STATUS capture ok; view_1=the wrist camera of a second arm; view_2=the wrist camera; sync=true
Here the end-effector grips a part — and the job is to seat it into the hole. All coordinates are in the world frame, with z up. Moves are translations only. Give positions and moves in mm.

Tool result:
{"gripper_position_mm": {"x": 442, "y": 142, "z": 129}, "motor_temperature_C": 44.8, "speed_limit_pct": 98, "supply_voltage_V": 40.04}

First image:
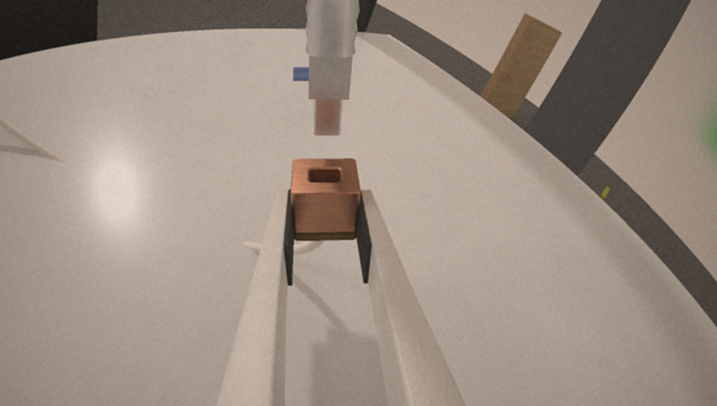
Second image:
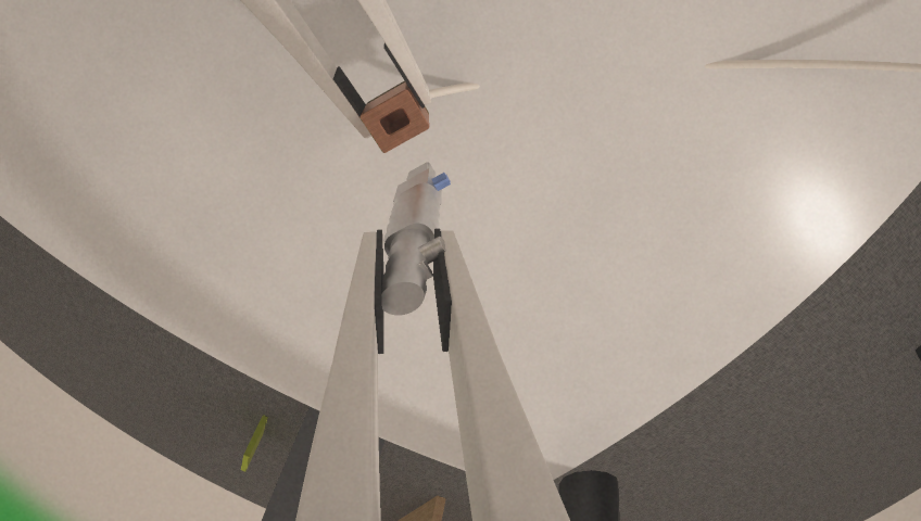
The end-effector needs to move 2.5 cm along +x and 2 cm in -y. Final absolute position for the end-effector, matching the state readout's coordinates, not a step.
{"x": 467, "y": 122, "z": 129}
